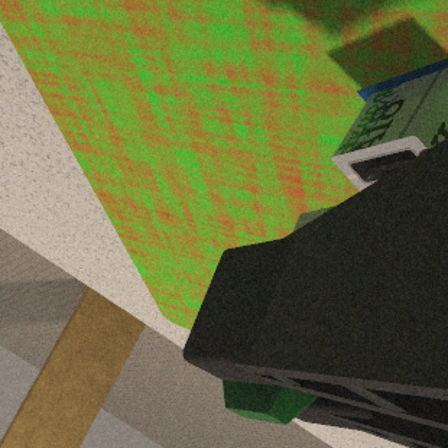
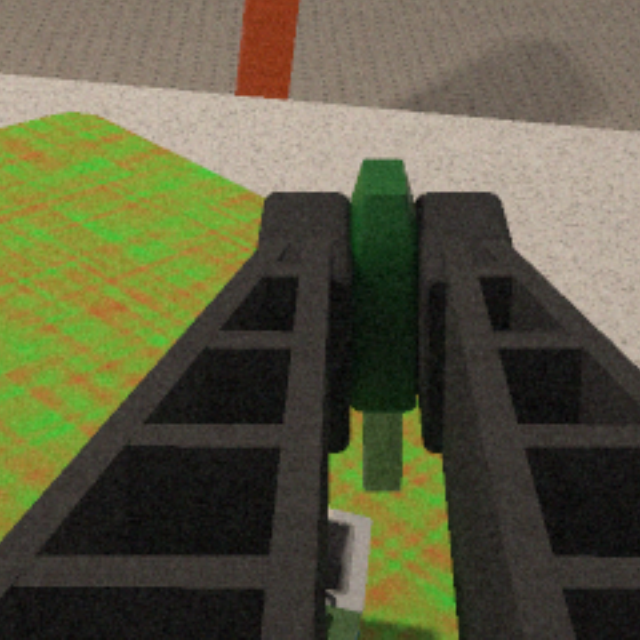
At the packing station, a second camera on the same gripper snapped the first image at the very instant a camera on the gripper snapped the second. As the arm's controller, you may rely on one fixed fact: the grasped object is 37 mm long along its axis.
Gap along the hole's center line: 13.7 mm

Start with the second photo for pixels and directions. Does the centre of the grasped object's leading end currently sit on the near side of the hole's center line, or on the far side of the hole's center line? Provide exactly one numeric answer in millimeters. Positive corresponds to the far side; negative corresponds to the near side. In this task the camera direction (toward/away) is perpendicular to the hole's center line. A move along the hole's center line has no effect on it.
+1.0

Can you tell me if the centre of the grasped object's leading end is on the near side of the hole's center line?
No

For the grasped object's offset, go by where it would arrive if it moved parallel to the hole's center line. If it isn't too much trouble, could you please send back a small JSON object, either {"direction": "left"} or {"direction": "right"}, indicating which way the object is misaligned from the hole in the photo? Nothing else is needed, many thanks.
{"direction": "right"}

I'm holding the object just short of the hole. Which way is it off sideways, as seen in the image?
Right.
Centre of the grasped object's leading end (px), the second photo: [381, 463]
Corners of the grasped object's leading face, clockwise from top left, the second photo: [362, 435], [398, 435], [401, 493], [363, 493]
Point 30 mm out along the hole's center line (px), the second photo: [379, 342]
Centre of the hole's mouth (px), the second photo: [328, 554]
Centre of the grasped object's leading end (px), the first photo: [333, 213]
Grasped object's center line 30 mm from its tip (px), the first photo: [270, 375]
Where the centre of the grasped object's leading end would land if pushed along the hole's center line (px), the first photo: [370, 153]

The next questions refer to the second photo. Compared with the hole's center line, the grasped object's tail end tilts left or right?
Left

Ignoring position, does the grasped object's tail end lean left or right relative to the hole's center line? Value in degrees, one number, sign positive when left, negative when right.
+12
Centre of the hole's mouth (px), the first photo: [386, 166]
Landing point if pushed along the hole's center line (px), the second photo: [357, 557]
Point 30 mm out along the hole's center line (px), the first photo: [304, 303]
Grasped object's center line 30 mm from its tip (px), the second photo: [383, 234]
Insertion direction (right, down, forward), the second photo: [-0.21, 0.94, 0.27]

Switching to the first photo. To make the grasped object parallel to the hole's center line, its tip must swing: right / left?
Right

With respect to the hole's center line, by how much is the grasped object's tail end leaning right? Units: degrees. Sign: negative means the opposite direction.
+9
